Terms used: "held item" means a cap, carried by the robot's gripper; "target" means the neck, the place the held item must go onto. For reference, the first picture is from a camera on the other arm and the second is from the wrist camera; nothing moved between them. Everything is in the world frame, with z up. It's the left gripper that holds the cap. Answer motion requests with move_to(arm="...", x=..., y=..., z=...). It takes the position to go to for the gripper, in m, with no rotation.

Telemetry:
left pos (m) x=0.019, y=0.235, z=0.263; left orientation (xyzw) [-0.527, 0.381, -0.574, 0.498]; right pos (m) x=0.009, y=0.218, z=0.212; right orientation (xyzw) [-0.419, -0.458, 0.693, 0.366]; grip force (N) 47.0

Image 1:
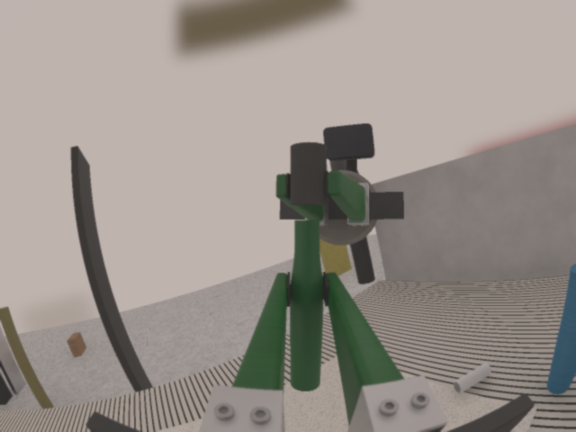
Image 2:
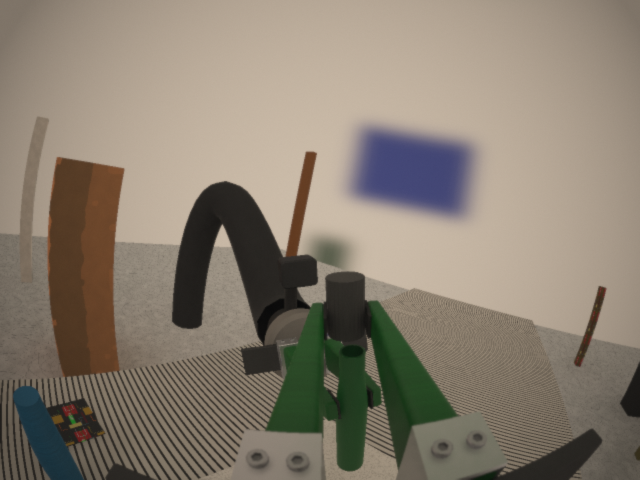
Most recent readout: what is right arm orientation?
[-0.419, -0.458, 0.693, 0.366]
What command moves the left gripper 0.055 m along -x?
move_to(arm="left", x=-0.036, y=0.235, z=0.263)
